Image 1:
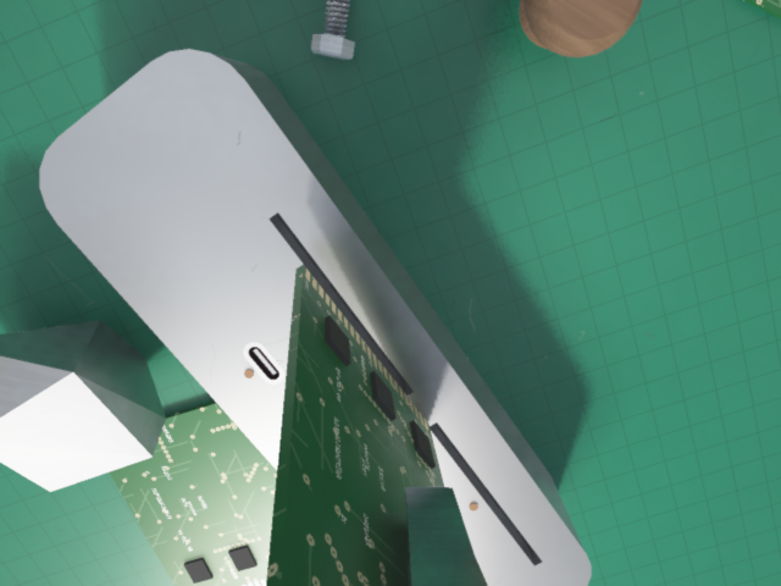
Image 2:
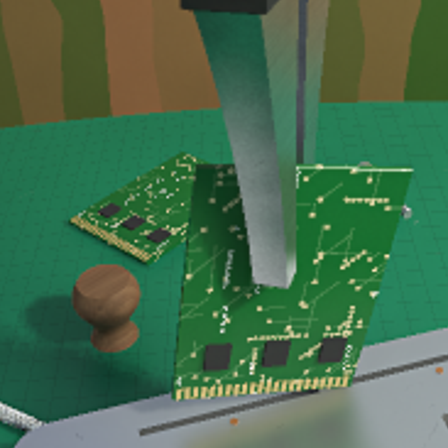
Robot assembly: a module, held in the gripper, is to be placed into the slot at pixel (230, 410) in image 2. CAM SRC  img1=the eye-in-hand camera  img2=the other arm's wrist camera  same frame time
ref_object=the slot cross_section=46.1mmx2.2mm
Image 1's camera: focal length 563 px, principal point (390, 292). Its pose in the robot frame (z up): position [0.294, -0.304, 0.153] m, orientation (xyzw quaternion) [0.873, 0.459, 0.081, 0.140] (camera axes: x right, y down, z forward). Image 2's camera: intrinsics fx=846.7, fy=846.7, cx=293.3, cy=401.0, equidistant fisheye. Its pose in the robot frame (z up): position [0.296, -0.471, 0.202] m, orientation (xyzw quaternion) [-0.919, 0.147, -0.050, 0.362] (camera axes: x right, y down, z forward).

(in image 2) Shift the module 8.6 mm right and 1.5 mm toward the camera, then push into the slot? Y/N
No. That move goes the wrong way. Tilt the module's tail end 10.5° left, pivoting on its leading end. Twist it 2.2° counterclockwise, as seen from its tail end. Move the module 8.6 mm left and 1.5 mm toward the camera. Then push it straight in.
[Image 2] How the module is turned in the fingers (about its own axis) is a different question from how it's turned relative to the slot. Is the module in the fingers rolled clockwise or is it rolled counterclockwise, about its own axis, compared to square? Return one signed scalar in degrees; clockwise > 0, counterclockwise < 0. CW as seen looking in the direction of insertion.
-31.3
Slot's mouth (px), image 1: (345, 310)
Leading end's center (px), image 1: (368, 352)
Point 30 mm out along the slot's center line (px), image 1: (332, 380)
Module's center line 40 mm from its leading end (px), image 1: (390, 519)
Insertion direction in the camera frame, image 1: [-0.01, -0.32, 0.95]
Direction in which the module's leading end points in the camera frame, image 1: [-0.11, -0.46, 0.88]
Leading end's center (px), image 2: (263, 391)
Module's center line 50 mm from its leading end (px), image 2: (297, 219)
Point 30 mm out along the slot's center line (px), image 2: (220, 319)
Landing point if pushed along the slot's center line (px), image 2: (264, 403)
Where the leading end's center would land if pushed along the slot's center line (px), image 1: (368, 343)
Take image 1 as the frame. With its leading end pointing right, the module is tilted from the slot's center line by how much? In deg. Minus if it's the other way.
-6.5
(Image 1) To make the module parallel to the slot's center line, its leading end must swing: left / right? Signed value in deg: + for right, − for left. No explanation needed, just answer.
+6.5
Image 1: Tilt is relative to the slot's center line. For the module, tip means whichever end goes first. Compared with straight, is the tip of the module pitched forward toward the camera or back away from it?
The tip is pitched forward toward the camera.
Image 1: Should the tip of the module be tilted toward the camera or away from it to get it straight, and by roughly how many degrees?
Away from the camera, 8.5°
